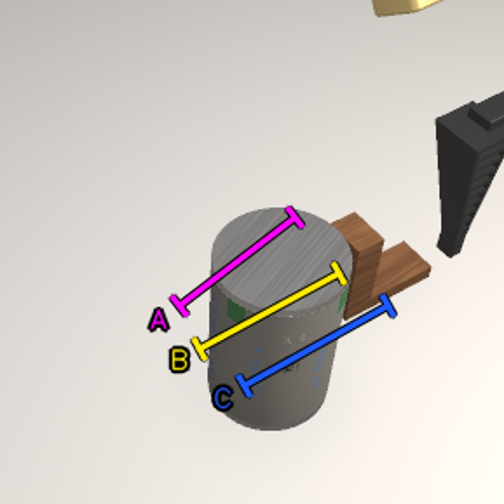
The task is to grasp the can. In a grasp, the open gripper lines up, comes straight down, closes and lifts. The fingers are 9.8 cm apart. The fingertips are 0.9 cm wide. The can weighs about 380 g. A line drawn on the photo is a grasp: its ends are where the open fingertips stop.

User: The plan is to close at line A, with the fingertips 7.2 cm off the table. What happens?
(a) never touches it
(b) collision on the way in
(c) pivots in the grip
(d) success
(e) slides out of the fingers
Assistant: e
